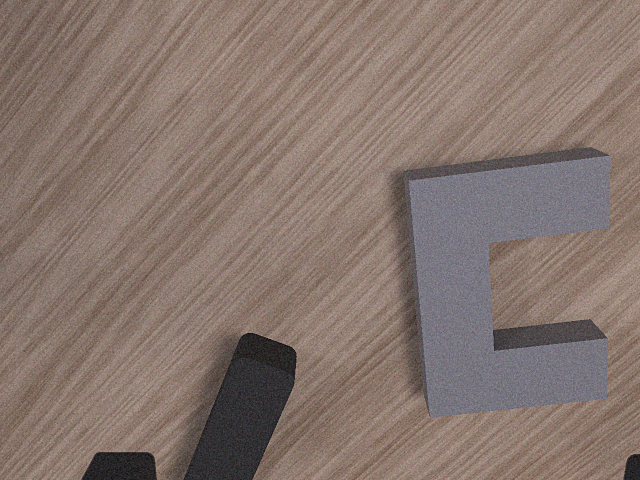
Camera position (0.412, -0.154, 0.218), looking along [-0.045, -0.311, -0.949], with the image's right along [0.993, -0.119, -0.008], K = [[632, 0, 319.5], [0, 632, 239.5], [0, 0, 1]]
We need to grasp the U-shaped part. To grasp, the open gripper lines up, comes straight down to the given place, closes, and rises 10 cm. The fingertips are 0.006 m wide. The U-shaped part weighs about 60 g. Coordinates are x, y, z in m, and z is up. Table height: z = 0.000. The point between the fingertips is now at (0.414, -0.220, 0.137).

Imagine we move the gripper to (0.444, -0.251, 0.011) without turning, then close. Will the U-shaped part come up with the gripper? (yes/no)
yes

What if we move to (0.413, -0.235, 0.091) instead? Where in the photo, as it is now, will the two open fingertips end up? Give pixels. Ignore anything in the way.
(214, 394) and (525, 395)

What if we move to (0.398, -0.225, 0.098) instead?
(135, 383) and (467, 384)

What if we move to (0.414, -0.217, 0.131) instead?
(162, 438) and (607, 440)

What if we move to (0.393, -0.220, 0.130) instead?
(44, 457) and (476, 459)
